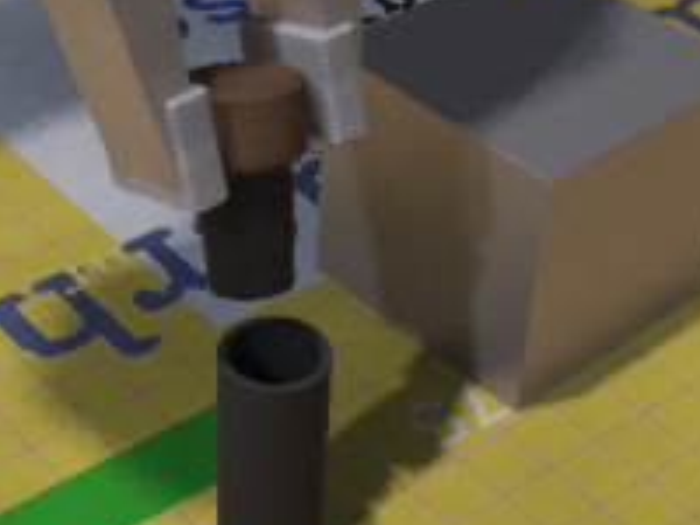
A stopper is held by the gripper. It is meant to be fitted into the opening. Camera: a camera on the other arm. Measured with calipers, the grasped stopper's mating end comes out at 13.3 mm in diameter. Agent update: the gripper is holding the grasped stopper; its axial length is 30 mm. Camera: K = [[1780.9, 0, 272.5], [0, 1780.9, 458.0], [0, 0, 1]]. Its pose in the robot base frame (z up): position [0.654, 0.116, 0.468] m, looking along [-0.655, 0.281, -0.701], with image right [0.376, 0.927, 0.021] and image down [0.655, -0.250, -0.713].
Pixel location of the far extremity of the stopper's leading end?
(253, 269)

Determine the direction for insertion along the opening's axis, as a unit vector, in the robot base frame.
[0.00, 0.00, -1.00]

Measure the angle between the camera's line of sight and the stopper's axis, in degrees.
69°

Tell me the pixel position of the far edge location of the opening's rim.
(275, 322)

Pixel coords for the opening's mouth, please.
(274, 353)

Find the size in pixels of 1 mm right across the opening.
7.0

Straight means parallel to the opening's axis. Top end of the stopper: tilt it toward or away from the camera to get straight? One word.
toward

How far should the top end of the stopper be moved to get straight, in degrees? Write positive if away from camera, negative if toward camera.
-18°

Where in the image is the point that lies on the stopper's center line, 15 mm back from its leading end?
(244, 181)

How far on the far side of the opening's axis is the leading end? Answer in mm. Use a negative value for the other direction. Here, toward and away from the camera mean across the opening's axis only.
+2.5

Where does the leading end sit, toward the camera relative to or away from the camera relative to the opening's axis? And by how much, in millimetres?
Away, 2.5 mm

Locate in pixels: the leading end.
(251, 284)

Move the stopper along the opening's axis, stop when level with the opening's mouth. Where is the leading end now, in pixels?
(250, 341)

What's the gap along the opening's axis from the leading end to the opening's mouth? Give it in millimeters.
10.4 mm

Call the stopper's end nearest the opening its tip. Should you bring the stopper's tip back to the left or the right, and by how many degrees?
The left, 5°

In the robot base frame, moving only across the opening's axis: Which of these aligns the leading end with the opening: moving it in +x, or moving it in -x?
+x
